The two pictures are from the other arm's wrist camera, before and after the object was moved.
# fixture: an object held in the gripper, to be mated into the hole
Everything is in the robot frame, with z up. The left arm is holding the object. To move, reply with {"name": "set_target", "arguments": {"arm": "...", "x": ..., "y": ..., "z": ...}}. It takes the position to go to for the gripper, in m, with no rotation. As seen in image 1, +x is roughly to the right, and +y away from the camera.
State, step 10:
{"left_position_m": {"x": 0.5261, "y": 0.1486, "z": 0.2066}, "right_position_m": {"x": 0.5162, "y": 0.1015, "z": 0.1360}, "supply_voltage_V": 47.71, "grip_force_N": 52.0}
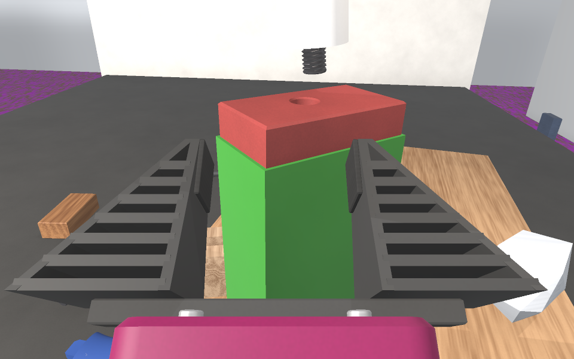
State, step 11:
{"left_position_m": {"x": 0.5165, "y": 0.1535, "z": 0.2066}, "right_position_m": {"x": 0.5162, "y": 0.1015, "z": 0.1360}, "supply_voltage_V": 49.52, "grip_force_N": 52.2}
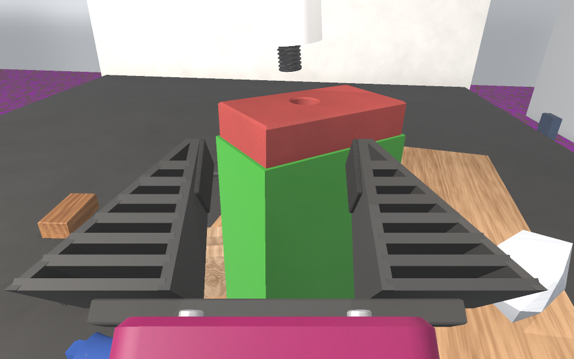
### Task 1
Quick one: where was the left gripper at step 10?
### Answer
{"x": 0.5261, "y": 0.1486, "z": 0.2066}
